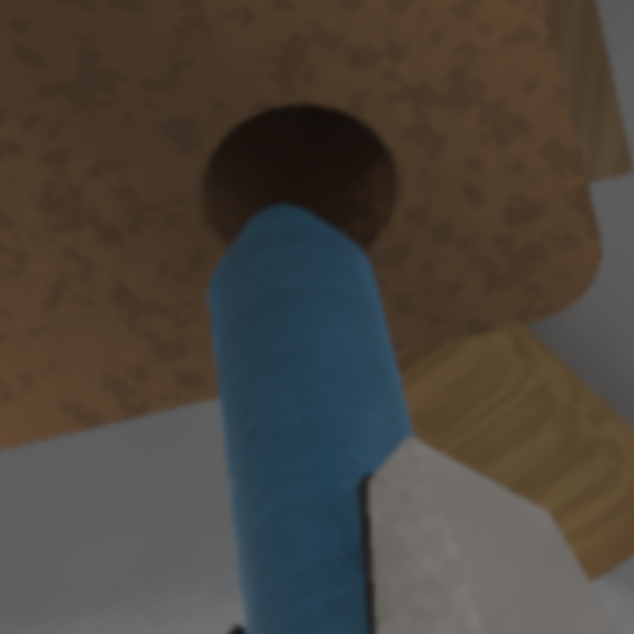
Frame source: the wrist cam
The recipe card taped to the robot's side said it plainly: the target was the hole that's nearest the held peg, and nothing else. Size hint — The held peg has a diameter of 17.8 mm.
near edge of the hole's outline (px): (294, 107)
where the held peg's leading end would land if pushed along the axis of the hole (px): (280, 206)
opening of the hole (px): (300, 193)
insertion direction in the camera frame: [-0.01, -0.46, 0.89]

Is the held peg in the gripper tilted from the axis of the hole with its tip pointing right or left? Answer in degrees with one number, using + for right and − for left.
-3.4

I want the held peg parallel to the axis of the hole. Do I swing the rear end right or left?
left

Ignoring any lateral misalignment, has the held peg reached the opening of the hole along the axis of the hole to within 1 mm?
no
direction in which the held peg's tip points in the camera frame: [-0.07, -0.46, 0.89]
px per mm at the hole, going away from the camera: 7.5
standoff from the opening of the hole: 7 mm

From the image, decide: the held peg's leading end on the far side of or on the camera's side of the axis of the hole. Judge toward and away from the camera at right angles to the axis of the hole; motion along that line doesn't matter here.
far side
